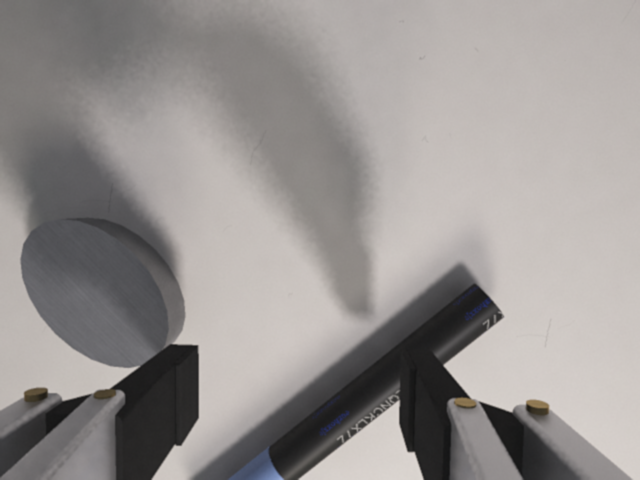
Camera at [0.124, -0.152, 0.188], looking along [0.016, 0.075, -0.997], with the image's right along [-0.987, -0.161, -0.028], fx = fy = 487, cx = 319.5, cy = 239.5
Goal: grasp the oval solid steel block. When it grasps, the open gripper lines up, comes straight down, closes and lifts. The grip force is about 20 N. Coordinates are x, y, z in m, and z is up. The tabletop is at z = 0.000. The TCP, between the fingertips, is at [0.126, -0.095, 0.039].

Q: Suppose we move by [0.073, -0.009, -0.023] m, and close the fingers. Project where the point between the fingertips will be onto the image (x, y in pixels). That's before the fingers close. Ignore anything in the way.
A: [108, 301]

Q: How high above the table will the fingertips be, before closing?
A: 0.015 m

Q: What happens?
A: It's held firmly, and lifts cleanly.

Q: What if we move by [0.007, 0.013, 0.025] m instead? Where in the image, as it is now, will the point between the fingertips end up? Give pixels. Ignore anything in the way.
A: [256, 460]

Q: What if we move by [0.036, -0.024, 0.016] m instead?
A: [181, 302]

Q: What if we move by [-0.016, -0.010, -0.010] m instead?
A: [352, 351]

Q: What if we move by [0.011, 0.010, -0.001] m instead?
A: [258, 407]
